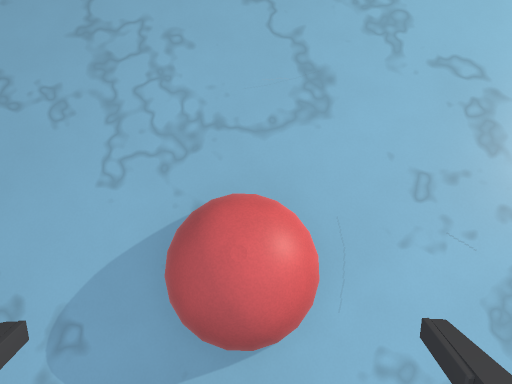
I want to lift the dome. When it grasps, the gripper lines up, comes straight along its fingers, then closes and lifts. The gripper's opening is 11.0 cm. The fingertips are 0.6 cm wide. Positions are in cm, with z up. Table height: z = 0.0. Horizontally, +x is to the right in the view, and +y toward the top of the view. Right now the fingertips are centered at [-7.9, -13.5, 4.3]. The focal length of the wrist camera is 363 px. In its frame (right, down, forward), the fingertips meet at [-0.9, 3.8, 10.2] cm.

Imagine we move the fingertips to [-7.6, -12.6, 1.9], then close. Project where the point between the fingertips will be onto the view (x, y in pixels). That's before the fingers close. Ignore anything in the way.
[238, 300]

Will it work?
No

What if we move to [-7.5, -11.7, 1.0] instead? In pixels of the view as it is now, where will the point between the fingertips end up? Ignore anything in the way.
[242, 278]

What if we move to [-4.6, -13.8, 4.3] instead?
[342, 339]

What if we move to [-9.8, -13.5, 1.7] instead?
[175, 329]
